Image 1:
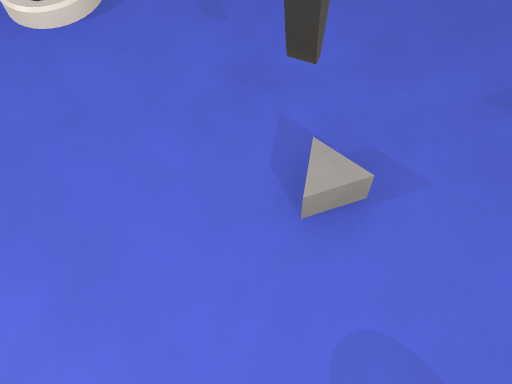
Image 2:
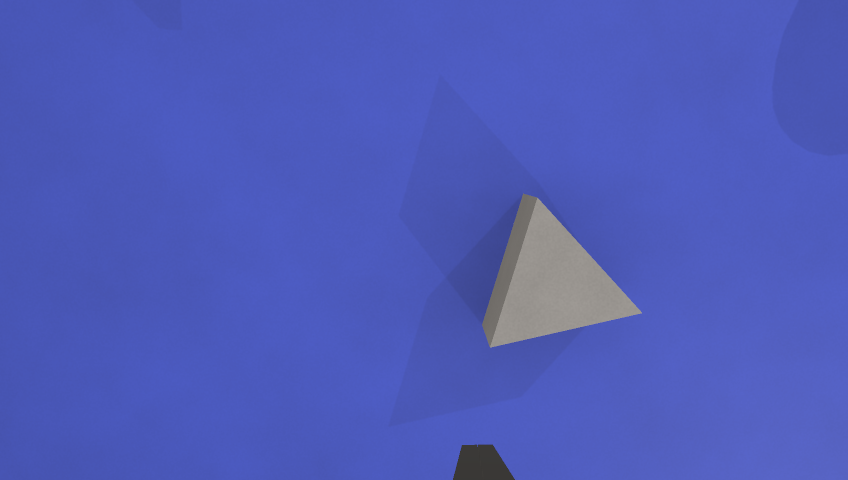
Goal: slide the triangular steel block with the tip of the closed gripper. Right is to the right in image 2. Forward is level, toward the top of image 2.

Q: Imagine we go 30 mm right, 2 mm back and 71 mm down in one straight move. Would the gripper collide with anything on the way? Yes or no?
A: No
